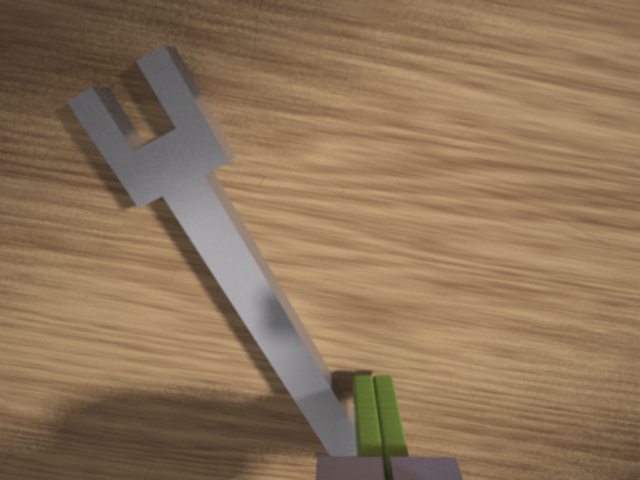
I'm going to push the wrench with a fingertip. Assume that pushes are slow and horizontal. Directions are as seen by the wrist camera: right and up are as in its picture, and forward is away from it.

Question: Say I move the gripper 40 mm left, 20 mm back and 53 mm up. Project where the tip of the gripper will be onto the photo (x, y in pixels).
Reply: (244, 228)

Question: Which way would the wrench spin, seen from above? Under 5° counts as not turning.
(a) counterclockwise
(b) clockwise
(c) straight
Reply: c

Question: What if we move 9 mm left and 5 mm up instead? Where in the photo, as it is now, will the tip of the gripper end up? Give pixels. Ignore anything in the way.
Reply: (344, 370)
